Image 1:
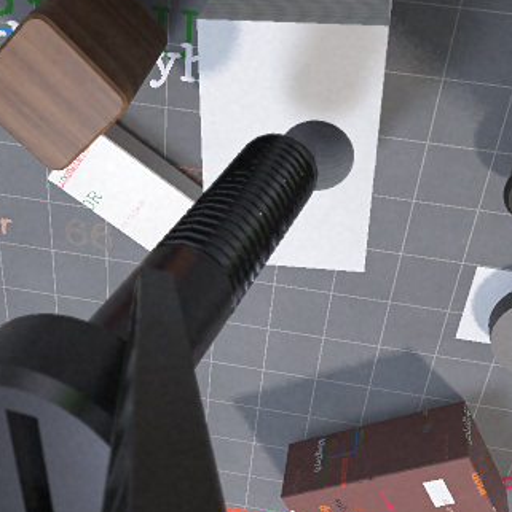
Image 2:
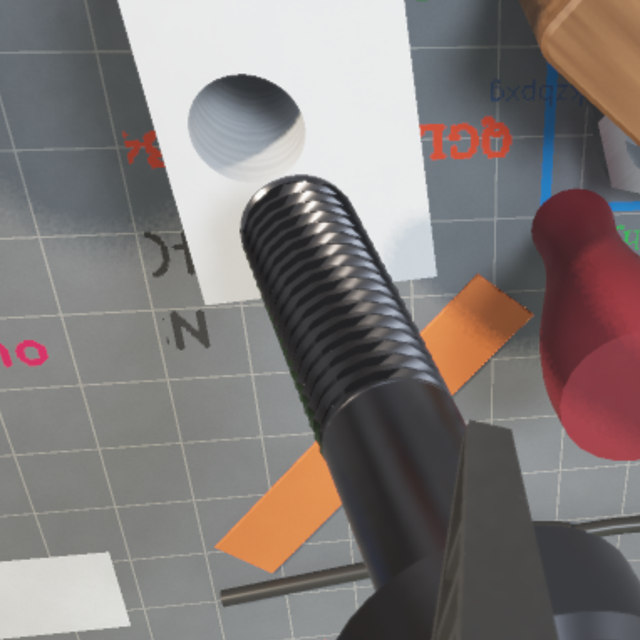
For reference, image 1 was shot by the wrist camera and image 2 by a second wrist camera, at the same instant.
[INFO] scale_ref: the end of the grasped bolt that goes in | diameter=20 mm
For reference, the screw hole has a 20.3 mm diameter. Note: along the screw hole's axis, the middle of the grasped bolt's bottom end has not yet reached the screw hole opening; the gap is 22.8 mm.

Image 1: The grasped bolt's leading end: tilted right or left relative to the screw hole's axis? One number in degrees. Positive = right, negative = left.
12
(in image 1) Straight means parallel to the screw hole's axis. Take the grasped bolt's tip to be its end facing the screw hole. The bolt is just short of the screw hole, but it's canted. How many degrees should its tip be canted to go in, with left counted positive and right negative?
+12°
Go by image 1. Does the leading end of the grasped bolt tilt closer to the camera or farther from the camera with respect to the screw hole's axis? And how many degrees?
1° farther
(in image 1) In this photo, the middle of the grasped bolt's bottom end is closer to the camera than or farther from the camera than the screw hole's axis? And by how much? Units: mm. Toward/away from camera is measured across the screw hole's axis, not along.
5.9 mm closer
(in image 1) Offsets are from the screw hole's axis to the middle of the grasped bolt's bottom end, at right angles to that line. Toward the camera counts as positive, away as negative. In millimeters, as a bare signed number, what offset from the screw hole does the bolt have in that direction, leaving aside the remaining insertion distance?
5.9
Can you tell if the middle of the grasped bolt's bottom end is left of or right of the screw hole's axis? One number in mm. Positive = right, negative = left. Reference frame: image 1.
-8.0
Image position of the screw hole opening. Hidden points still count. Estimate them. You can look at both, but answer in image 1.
[315, 156]
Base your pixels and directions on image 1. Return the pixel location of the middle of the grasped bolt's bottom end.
[279, 170]
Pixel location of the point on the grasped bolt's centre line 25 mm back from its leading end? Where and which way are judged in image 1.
[242, 217]
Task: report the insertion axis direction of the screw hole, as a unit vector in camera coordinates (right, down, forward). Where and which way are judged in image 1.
[0.17, -0.61, 0.77]
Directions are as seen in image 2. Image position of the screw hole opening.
[247, 130]
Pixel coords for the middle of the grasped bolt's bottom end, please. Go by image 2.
[297, 225]
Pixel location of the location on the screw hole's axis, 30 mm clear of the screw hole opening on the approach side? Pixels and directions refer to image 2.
[245, 212]
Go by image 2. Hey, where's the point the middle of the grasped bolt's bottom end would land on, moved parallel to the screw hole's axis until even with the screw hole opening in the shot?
[294, 162]
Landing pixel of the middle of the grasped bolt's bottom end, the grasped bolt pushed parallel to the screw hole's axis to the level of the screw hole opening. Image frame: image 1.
[289, 129]
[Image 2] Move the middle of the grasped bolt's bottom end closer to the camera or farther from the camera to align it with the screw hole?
Closer
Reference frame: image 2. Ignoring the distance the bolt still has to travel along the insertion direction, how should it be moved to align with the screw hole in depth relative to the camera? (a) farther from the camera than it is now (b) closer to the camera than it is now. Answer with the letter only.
b
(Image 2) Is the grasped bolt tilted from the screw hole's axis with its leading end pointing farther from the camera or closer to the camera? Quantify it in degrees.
1° closer
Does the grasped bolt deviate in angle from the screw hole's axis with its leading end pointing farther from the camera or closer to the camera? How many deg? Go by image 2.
1° closer
